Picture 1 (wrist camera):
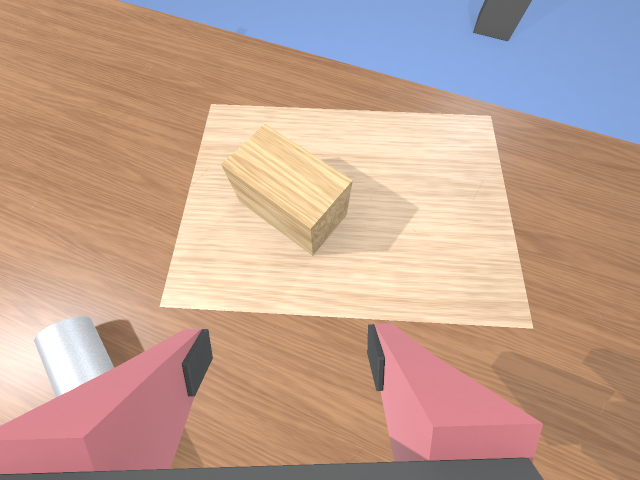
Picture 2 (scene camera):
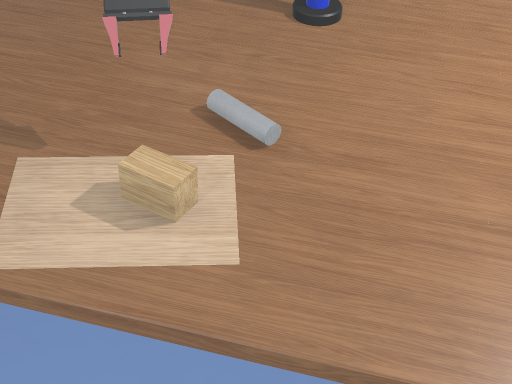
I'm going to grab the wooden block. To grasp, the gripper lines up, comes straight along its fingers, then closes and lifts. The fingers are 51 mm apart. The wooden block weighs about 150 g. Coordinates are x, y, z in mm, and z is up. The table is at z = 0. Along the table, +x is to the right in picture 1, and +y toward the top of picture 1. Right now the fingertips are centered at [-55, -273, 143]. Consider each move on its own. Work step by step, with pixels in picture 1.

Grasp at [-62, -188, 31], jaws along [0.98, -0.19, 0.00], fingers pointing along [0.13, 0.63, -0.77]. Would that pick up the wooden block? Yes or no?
Open fingertips: [265, 230] and [329, 241]
Their height above the table: 31 mm
Way in: clear.
The fingers overlap it by 11 mm from their tips.
They meet a corner or a slope.
That's too steep for friction to hold.
Answer: No

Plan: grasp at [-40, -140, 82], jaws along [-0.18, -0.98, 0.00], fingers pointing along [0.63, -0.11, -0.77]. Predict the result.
Open fingertips: [320, 172] and [333, 112]
Their height above the table: 82 mm
Way in: clear.
Between the pads: nothing. They close 28 mm short of it.
Answer: The fingers miss it, and close on air.
